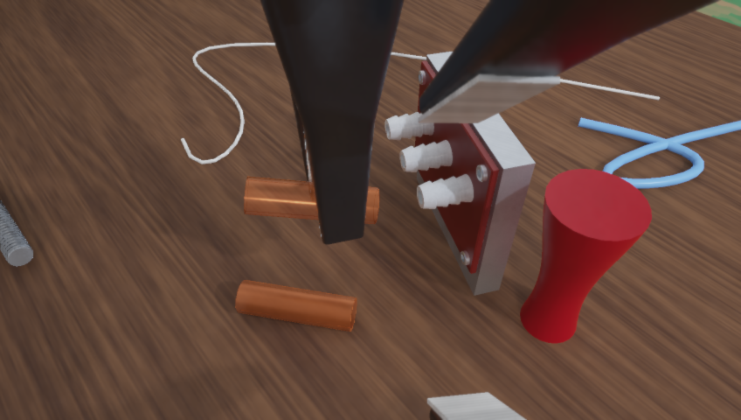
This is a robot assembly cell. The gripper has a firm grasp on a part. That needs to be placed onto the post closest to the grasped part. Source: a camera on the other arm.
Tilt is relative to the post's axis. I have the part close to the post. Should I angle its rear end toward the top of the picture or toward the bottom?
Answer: Bottom
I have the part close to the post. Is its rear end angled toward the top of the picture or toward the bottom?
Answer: Top
